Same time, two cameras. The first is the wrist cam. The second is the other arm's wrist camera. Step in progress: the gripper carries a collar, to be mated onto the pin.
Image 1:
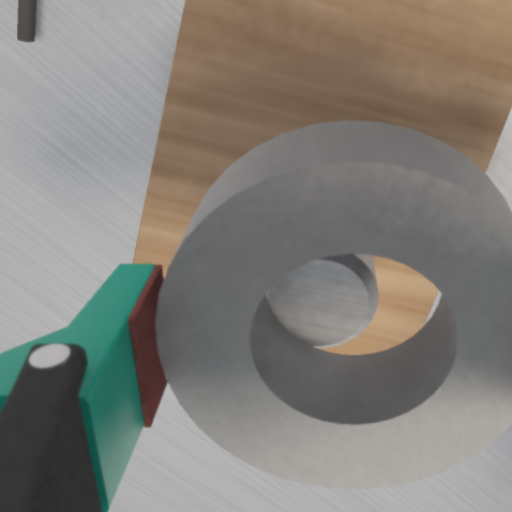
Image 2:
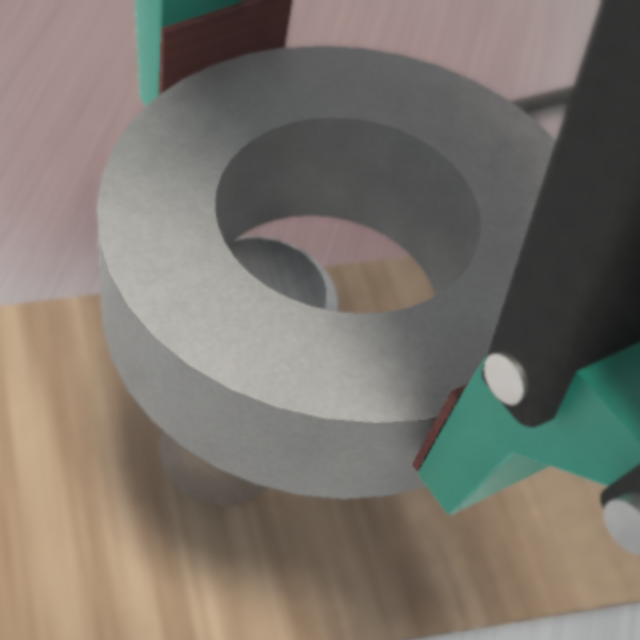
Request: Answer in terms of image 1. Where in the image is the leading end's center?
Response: [353, 281]
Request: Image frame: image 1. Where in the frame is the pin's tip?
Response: [318, 304]
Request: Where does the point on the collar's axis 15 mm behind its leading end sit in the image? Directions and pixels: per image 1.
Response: [353, 331]
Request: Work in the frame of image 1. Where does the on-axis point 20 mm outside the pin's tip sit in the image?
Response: [318, 373]
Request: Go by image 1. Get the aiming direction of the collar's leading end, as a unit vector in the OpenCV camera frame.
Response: [0.00, -0.41, 0.91]
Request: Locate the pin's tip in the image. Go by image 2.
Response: [260, 289]
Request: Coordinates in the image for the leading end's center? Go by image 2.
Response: [321, 302]
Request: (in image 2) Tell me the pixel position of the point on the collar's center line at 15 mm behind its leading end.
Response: [341, 227]
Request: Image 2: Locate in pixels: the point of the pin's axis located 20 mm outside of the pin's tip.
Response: [285, 191]
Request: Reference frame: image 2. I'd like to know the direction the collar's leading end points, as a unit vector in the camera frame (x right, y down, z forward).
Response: [0.01, 0.51, 0.86]
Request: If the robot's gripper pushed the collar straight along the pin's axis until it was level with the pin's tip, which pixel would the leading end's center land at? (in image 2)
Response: [318, 309]
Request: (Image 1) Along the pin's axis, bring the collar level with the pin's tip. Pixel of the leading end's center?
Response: [353, 277]
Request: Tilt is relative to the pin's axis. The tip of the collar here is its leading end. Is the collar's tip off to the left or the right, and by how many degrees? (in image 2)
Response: The right, 2°
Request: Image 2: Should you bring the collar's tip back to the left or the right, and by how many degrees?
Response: The left, 2°
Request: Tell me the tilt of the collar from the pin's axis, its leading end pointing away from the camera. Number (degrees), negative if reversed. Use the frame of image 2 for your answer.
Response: -2
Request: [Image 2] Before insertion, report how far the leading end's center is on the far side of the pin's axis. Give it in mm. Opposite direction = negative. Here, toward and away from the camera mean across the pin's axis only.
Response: -0.8
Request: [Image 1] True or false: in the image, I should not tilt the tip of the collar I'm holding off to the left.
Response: False
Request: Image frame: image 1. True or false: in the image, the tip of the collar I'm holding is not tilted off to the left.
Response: True
